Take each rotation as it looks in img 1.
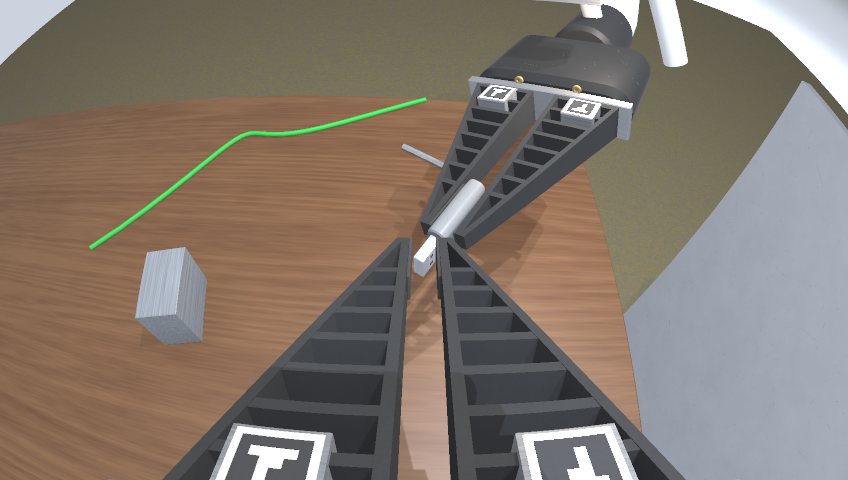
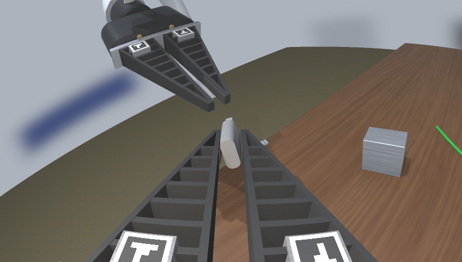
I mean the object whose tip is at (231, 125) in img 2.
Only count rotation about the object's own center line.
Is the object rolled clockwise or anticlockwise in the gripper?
Clockwise
